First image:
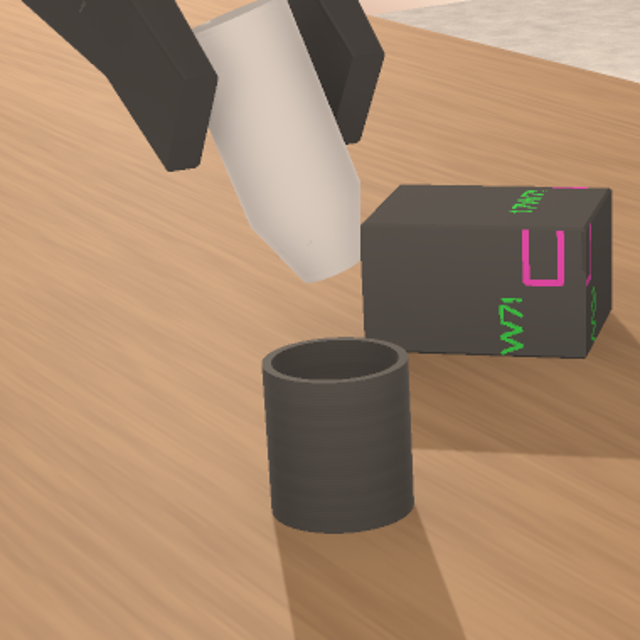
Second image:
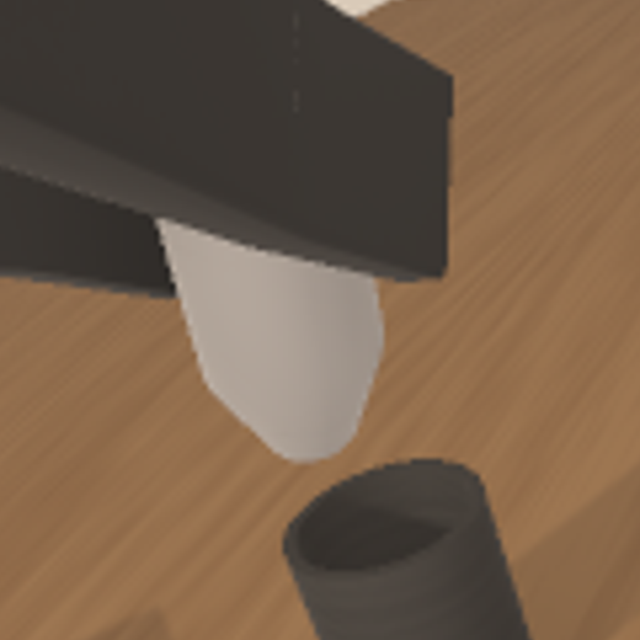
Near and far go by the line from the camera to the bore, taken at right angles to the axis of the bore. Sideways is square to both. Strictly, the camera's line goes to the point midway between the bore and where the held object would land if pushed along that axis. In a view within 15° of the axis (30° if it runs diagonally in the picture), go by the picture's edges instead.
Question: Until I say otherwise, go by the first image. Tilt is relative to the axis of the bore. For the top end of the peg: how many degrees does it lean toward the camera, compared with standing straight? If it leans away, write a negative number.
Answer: -5°
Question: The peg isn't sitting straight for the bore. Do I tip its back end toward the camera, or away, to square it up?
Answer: Toward
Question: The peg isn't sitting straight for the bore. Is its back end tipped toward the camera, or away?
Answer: Away
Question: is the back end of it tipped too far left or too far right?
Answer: left
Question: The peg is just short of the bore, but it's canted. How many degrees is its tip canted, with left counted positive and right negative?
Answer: -19°
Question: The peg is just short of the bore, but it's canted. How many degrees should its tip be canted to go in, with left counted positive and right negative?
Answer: +19°
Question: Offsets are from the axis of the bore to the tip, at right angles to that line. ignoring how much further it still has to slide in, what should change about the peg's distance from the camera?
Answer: make it closer
